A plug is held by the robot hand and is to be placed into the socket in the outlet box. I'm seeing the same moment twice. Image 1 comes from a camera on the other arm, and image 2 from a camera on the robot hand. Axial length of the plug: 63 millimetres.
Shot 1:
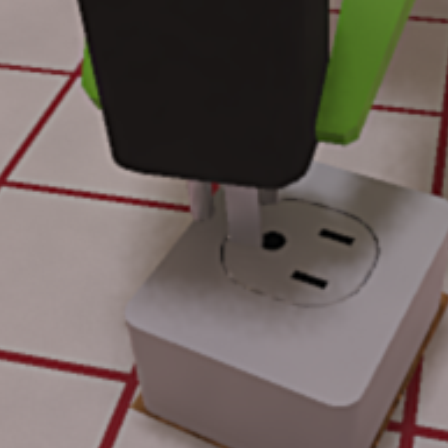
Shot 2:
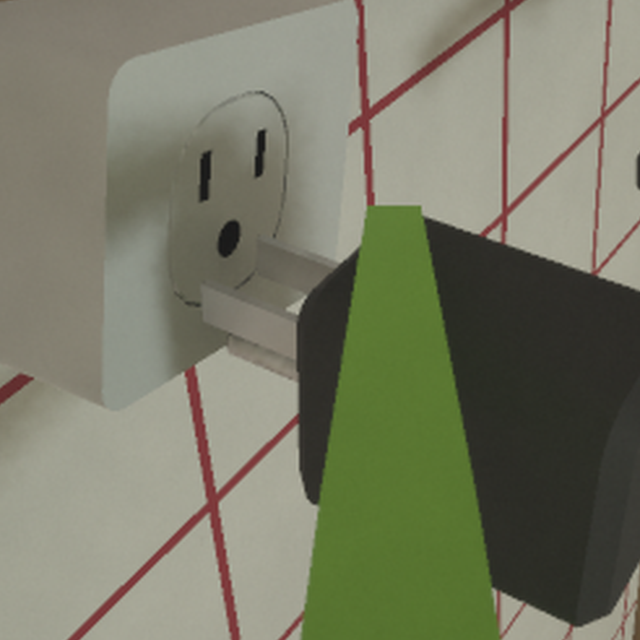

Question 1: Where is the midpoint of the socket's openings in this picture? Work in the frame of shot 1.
(299, 249)
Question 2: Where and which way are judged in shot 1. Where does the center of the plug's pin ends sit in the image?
(230, 218)
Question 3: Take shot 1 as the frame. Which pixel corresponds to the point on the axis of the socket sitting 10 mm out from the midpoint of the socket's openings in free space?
(299, 212)
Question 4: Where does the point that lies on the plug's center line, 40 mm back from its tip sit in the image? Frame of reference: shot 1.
(211, 41)
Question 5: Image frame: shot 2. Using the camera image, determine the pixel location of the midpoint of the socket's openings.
(231, 199)
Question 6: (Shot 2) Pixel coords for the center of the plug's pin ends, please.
(232, 305)
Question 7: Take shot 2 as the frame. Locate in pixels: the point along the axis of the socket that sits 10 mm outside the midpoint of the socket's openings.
(292, 219)
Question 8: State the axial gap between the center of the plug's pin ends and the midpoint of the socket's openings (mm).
2 mm
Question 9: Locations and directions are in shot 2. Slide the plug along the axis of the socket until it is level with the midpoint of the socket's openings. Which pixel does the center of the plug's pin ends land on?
(222, 301)
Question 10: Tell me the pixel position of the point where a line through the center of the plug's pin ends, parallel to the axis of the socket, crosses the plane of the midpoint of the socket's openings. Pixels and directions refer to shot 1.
(231, 224)
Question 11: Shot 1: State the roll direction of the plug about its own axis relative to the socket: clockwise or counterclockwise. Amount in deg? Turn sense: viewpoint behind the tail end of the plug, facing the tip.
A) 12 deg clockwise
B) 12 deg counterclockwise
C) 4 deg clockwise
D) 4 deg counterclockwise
B
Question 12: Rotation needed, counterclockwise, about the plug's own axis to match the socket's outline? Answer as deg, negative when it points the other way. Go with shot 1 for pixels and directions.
-12
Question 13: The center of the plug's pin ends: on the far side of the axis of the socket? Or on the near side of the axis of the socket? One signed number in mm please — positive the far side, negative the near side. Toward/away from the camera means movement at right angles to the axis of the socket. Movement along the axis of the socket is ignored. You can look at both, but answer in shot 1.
8
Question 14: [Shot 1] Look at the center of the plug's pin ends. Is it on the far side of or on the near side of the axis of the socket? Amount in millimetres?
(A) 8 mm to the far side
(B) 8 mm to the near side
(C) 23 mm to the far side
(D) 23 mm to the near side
A
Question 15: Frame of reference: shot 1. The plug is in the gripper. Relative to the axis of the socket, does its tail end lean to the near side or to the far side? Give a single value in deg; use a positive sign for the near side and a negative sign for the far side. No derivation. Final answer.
-1
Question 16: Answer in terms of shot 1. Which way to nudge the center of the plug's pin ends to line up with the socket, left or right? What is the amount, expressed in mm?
right, 13 mm
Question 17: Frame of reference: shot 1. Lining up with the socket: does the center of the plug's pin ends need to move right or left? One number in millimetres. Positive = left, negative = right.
-13
